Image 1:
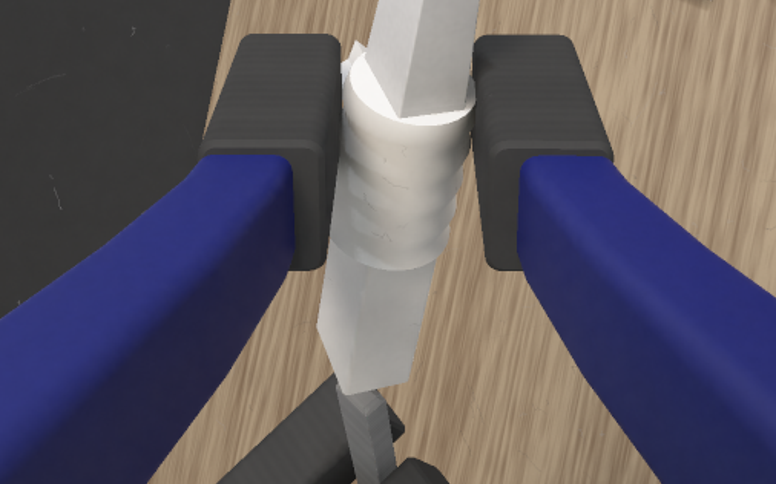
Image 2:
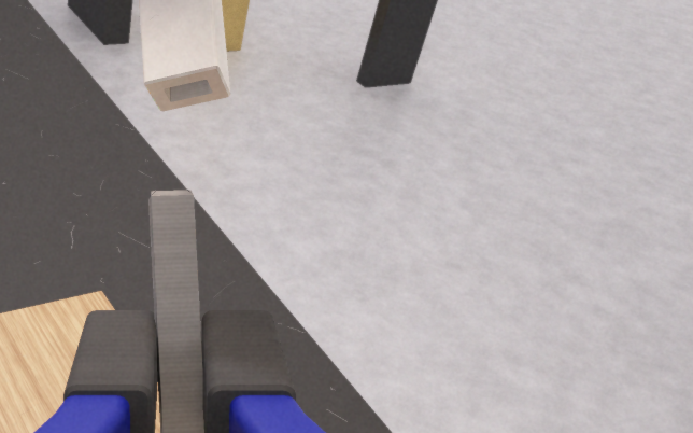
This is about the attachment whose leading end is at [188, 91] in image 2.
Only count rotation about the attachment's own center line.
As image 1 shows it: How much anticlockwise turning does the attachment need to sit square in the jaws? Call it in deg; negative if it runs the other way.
-21.3
